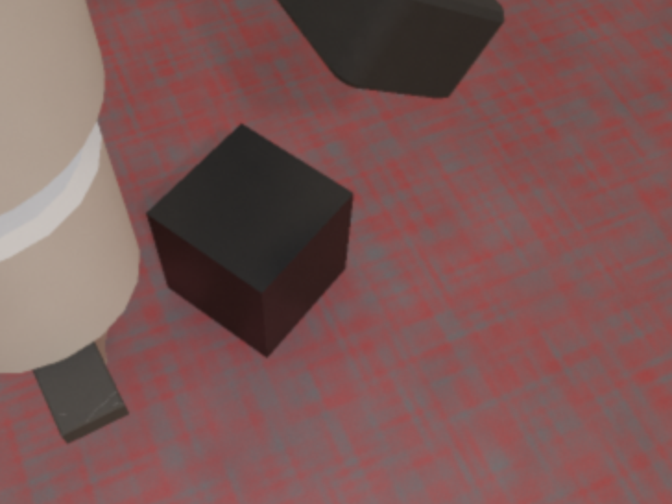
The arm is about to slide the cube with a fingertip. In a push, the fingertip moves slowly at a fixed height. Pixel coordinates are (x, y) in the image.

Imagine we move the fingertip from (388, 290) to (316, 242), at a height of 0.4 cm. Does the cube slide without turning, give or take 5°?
No
